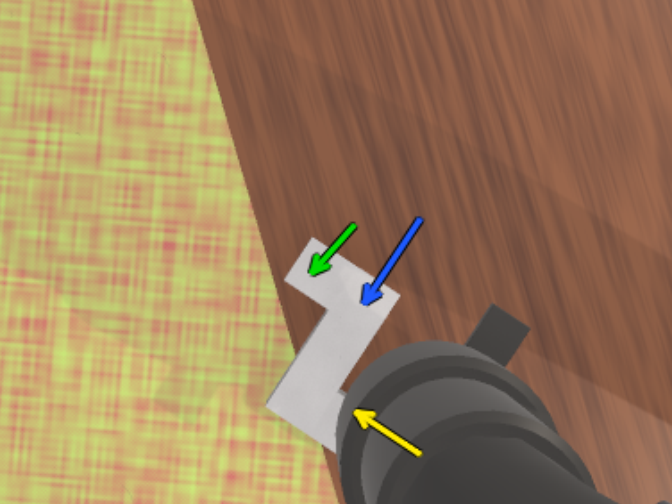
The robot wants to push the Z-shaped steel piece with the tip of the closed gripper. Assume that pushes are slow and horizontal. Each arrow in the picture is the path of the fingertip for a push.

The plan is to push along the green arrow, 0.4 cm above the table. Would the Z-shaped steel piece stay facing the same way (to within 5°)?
No
